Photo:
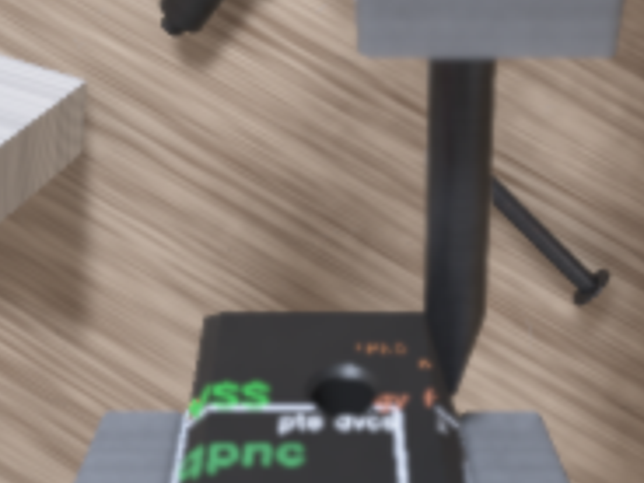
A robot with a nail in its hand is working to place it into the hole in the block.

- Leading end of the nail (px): (452, 392)
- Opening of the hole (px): (343, 390)
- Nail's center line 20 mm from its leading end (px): (458, 200)
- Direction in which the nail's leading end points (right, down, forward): [0.01, 0.94, 0.33]
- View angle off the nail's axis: 56 deg
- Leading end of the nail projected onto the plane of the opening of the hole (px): (452, 397)
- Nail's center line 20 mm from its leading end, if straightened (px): (463, 209)
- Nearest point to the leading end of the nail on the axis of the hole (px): (343, 385)
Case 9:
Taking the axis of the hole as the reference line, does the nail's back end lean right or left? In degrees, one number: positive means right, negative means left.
-1
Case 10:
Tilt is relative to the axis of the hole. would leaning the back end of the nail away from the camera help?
no
